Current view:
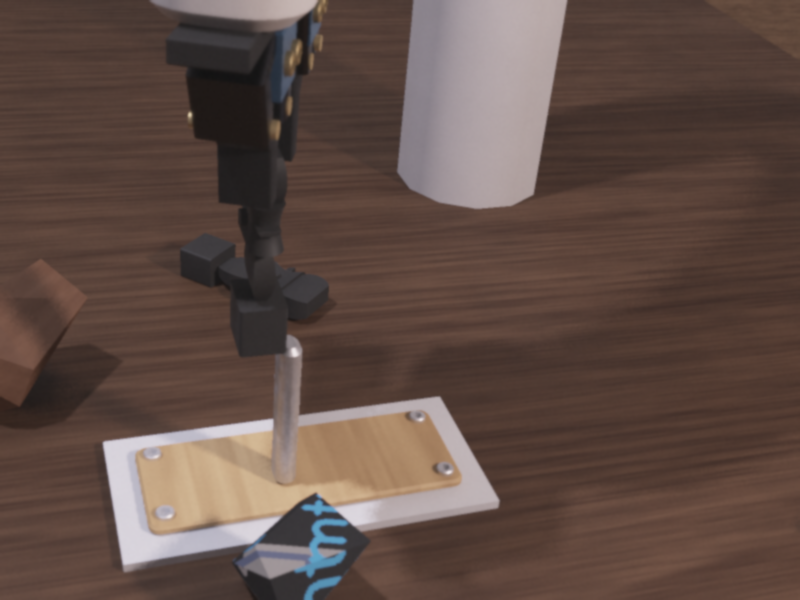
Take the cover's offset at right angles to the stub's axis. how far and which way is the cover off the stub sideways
9.4 mm left

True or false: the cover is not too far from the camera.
True

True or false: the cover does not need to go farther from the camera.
False

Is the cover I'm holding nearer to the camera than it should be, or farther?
It's nearer than it should be.

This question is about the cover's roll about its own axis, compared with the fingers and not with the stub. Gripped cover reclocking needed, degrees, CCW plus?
-23°

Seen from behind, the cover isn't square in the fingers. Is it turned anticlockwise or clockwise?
anticlockwise

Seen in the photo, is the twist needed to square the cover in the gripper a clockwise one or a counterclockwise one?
It's a clockwise twist.
